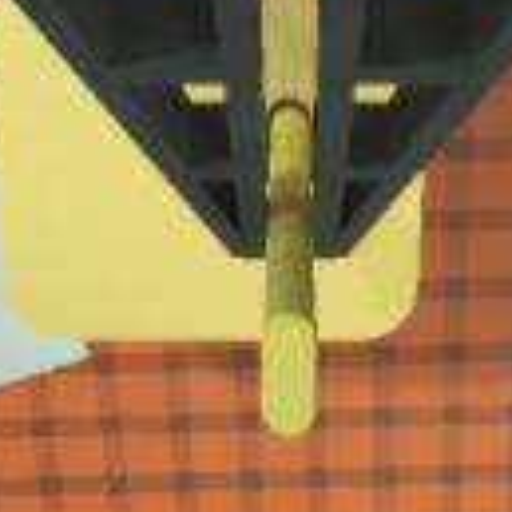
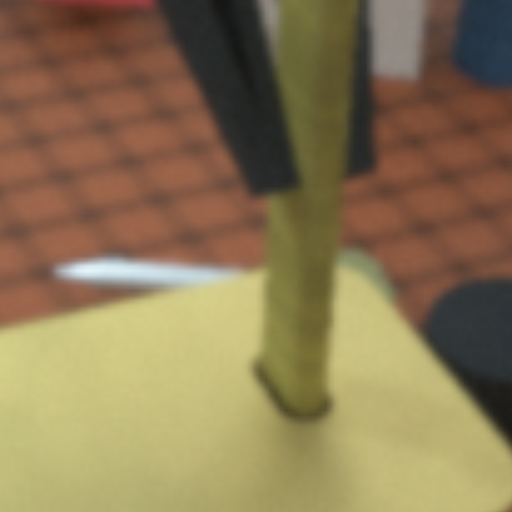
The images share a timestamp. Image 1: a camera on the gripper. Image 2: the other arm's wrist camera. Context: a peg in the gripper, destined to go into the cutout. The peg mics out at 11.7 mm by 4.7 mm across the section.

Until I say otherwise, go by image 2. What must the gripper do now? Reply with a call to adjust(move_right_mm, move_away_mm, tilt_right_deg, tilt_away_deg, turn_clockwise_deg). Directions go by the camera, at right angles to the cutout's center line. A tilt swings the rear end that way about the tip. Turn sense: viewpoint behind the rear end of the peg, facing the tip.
adjust(-0.1, 0.3, 0, 0, 0)
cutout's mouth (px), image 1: (289, 146)
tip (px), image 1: (289, 149)
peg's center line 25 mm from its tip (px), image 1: (289, 209)
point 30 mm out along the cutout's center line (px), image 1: (289, 219)
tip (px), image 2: (292, 385)
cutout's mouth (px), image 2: (291, 384)
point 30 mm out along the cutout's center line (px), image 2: (304, 170)
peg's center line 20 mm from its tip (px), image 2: (301, 247)
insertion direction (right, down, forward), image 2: [-0.11, 0.79, 0.61]
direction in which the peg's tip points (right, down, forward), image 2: [-0.12, 0.78, 0.61]
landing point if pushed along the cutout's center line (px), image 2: (292, 386)
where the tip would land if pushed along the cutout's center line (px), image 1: (289, 148)
